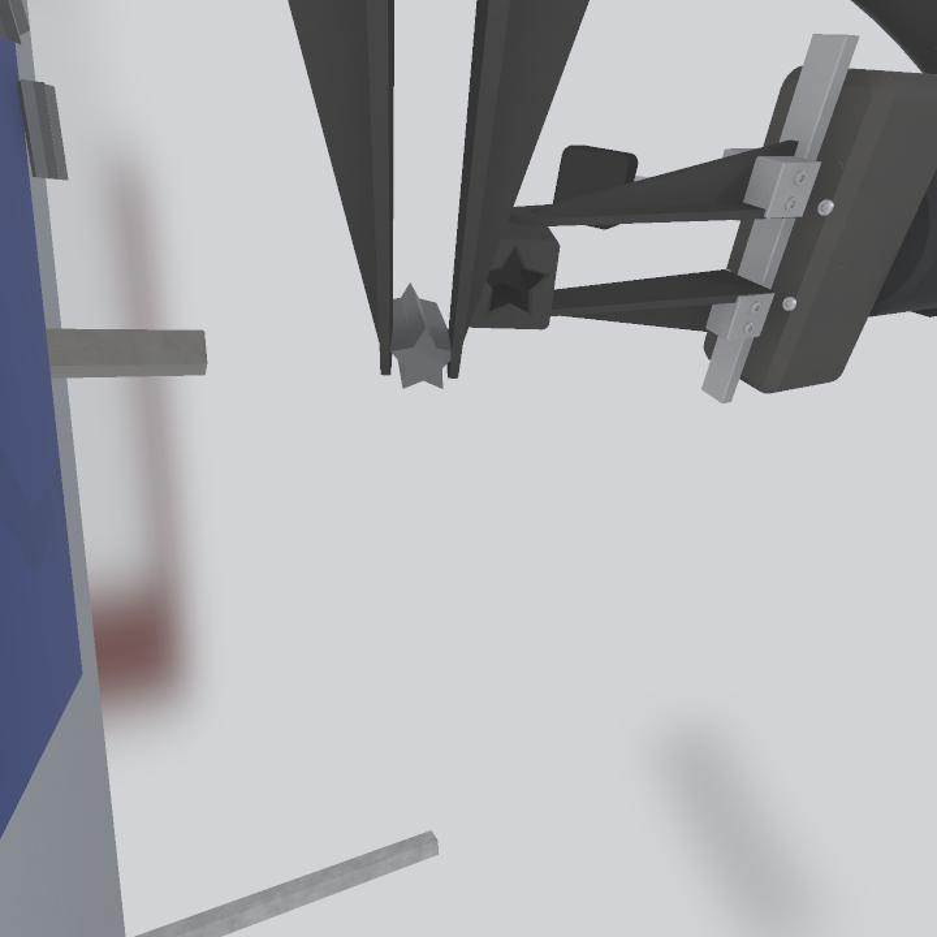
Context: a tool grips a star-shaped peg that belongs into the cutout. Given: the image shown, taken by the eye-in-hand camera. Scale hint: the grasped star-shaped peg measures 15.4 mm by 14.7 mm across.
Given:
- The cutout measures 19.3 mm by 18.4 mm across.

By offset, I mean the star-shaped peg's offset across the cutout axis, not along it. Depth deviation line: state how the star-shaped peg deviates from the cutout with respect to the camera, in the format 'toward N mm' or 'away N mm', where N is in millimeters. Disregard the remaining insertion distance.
away 2 mm
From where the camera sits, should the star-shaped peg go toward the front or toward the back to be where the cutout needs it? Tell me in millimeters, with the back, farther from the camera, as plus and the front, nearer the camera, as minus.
-2 mm
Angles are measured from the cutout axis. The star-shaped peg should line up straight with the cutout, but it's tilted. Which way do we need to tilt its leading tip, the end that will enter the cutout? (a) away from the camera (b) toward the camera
b
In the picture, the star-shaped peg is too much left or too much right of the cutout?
Too much left
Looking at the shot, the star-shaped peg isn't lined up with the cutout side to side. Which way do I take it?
Right
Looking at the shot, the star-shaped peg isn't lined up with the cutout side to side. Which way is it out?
Left
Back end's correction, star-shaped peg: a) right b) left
b
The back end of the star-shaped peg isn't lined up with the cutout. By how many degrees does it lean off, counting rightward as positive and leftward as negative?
+6.3°
